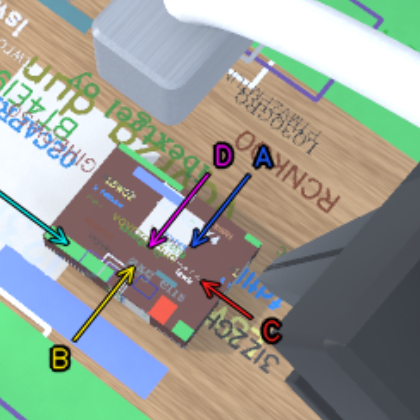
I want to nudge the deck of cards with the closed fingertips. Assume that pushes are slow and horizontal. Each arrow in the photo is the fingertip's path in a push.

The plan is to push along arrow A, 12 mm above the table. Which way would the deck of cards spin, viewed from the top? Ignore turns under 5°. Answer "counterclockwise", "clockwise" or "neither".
clockwise
